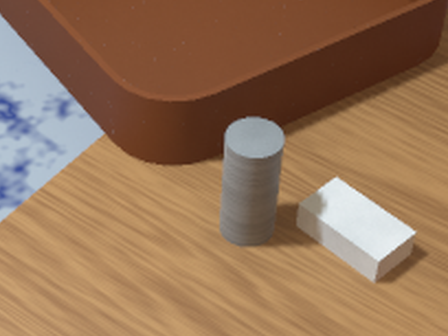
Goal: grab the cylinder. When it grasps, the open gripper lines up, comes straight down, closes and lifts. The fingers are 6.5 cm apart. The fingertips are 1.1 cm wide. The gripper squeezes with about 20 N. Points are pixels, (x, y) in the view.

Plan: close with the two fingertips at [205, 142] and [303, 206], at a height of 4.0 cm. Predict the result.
It's held firmly, and lifts cleanly.
